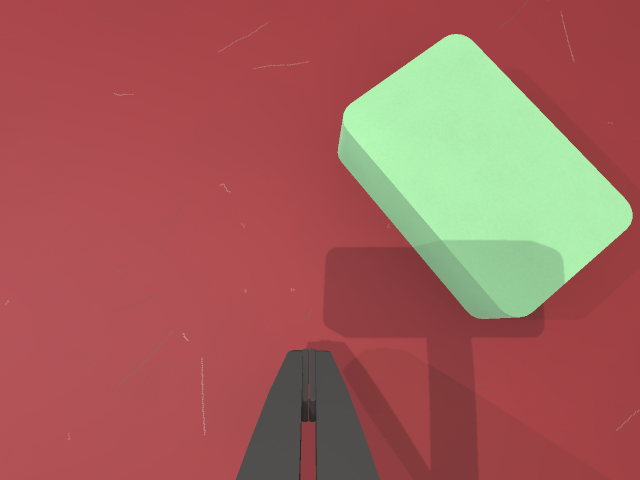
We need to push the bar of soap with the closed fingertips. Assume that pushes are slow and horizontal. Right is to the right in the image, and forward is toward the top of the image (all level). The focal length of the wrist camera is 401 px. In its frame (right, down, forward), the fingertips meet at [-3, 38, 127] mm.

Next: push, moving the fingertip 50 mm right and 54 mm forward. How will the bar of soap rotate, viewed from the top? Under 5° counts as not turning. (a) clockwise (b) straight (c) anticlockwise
b
